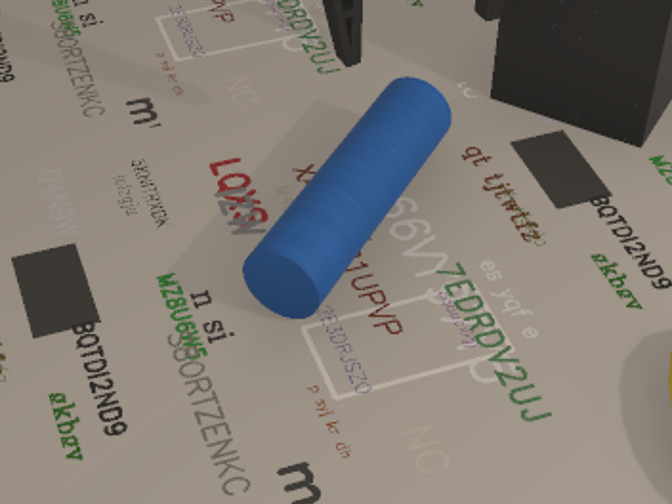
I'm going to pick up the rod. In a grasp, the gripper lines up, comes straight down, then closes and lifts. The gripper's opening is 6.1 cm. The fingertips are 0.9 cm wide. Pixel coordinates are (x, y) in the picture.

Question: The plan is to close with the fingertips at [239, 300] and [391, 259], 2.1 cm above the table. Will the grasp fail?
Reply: Yes
